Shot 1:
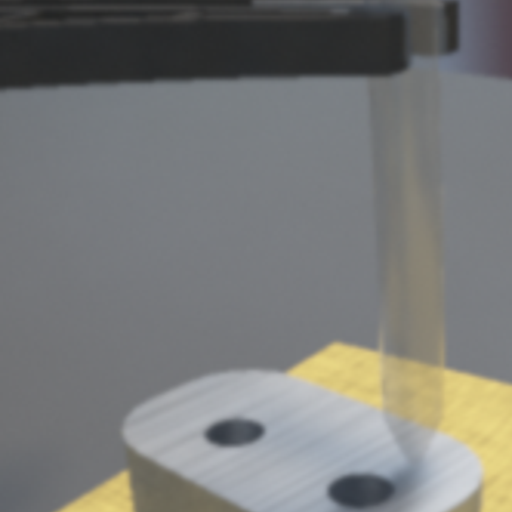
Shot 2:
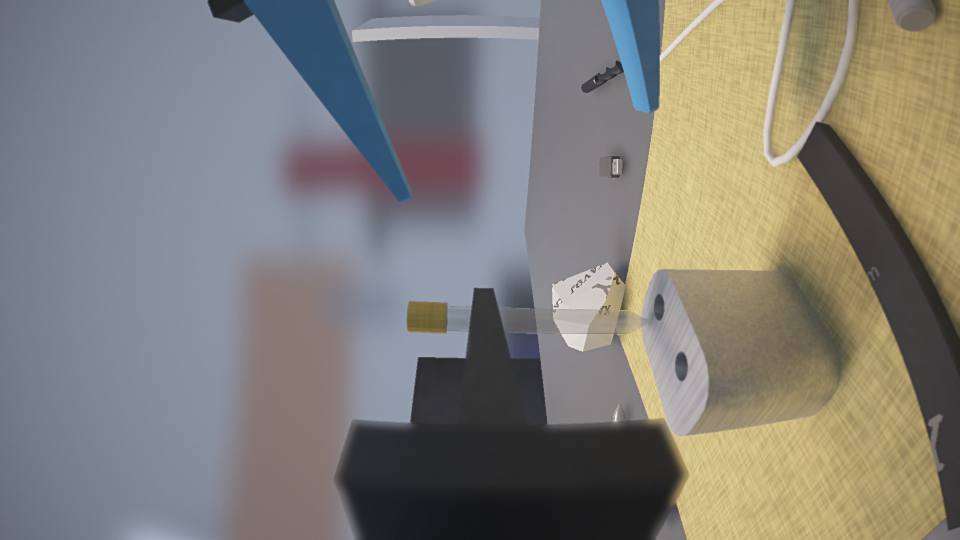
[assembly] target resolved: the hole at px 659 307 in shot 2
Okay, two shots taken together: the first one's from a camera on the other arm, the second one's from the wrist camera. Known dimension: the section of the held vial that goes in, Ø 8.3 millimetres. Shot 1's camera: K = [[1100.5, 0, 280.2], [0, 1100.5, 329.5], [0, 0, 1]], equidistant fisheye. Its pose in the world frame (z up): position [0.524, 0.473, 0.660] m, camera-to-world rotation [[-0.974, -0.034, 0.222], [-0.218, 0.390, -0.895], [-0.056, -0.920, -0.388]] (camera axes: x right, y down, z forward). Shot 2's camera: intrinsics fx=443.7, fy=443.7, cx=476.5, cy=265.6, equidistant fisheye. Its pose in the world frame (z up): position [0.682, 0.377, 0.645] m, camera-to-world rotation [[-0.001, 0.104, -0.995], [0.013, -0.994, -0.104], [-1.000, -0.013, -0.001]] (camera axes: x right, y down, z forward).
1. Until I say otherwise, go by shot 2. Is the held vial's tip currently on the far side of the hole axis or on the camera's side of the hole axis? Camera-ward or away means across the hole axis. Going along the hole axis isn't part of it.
far side
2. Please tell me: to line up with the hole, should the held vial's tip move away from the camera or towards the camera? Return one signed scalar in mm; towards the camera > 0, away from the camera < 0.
7.6
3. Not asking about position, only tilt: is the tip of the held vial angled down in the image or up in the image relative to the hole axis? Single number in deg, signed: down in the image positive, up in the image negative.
1
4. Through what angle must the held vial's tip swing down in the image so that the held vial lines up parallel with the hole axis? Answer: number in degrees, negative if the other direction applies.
-1
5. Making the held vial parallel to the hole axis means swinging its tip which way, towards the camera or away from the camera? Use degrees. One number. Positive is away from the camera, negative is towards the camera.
-1
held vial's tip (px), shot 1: (414, 461)
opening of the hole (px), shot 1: (360, 490)
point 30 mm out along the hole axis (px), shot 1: (353, 276)
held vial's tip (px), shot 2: (647, 322)
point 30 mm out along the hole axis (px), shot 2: (572, 307)
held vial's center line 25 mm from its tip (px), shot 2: (579, 321)
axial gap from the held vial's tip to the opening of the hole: 1.1 mm
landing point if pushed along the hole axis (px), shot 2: (650, 322)
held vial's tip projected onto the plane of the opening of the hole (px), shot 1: (414, 468)
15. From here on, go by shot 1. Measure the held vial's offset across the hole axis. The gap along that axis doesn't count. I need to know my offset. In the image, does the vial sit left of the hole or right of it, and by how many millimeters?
Right of it, 7.2 mm
